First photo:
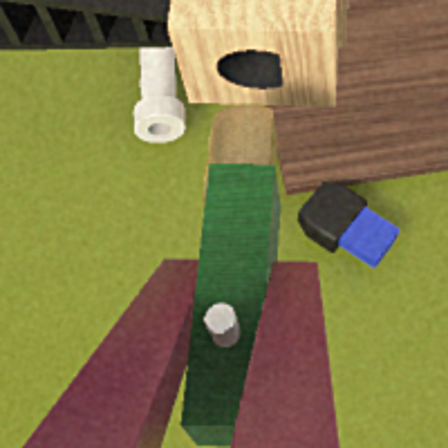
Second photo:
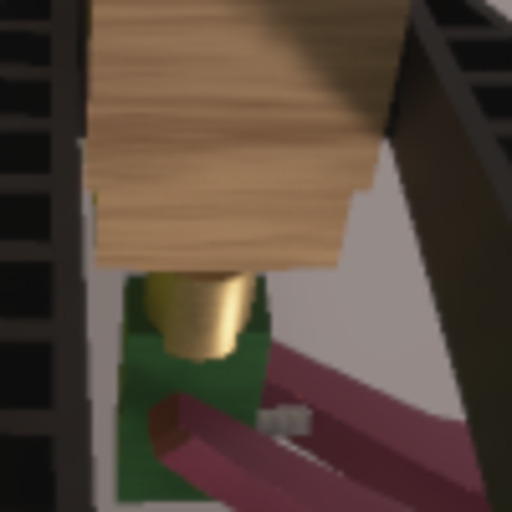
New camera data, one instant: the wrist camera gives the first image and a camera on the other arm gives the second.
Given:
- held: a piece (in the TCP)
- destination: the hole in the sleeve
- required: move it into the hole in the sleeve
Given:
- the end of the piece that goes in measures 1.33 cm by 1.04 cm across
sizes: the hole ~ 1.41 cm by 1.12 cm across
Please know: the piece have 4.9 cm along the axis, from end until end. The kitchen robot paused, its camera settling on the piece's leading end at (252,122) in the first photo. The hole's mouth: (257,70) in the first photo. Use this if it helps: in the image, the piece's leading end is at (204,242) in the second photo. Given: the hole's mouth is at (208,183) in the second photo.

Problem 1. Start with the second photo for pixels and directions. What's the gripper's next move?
It's lined up and straight, so slide it straight in.
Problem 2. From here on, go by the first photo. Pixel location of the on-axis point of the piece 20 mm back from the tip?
(242,238)
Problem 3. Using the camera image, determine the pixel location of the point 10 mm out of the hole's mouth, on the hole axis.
(252,123)
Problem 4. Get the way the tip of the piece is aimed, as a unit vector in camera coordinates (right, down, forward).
[0.01, -0.87, 0.50]
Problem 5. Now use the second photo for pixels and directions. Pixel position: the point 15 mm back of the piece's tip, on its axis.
(195,322)
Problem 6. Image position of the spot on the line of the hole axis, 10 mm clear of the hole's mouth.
(201,242)
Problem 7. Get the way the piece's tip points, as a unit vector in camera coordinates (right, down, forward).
[0.08, -0.79, -0.61]
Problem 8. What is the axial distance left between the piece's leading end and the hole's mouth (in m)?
0.010 m
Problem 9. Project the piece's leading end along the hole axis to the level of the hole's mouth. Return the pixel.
(211,183)
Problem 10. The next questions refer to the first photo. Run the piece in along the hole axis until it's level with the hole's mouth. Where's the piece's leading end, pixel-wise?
(257,69)
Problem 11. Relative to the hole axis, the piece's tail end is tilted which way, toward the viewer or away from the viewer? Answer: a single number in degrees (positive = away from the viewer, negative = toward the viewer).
0.0
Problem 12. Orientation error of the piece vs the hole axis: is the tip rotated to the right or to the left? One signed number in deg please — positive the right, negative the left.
0.0
